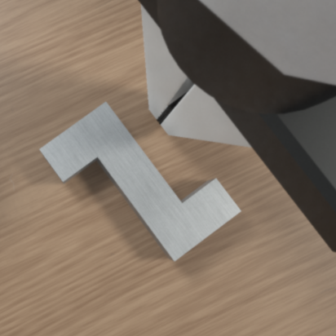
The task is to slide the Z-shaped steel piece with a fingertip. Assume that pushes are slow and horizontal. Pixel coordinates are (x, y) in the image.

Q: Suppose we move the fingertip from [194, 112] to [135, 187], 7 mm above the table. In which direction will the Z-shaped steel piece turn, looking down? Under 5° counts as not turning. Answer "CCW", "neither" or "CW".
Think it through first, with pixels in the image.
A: In the image, it goes mostly down.
The center of mass is at [137, 181].
The push's line passes through the center of mass.
Pushing down, through the center of mass, slides it with almost no turn.
Answer: neither
